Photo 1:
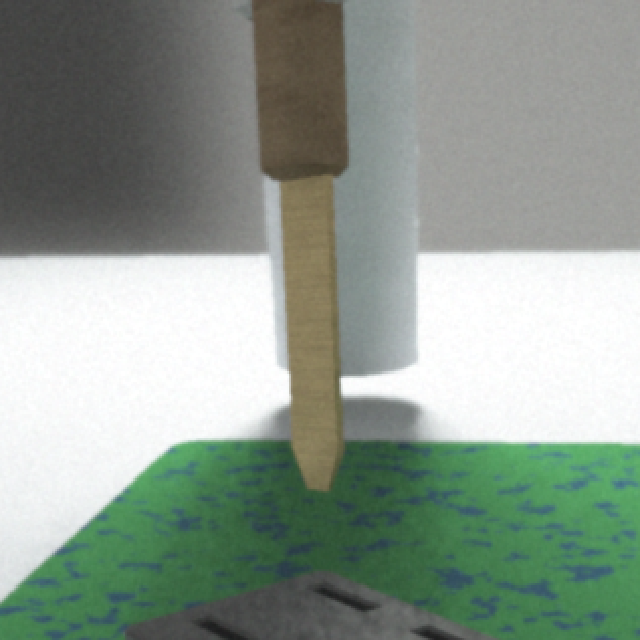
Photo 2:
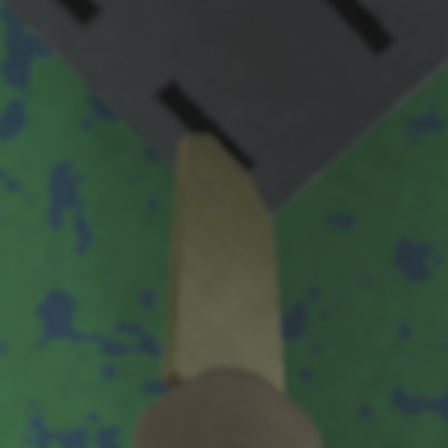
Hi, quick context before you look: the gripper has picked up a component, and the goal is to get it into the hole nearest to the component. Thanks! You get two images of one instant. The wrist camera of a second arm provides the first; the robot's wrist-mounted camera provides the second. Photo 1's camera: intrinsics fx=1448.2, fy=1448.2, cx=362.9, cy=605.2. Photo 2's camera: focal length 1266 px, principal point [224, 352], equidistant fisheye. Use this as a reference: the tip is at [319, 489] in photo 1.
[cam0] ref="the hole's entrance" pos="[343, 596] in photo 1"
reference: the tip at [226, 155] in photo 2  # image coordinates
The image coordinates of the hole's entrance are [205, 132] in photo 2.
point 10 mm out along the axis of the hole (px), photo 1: [341, 550]
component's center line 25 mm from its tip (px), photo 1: [313, 360]
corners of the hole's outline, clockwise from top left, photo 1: [309, 587], [324, 583], [378, 605], [364, 610]
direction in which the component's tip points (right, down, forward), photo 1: [0.04, 0.98, 0.21]
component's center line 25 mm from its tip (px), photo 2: [226, 248]
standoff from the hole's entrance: 23.9 mm
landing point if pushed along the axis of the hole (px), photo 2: [229, 110]
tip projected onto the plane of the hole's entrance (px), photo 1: [324, 602]
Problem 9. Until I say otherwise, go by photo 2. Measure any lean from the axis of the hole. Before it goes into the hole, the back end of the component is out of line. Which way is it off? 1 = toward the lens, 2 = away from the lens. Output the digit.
2
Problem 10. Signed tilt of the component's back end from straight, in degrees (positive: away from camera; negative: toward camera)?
+8.4°
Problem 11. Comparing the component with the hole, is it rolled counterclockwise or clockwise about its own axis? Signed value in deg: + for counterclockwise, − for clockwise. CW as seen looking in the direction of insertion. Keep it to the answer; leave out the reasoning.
-2.8
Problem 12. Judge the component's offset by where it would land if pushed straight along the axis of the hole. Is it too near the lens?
Yes
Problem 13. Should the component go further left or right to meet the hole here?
left
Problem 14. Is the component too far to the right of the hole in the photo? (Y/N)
Y
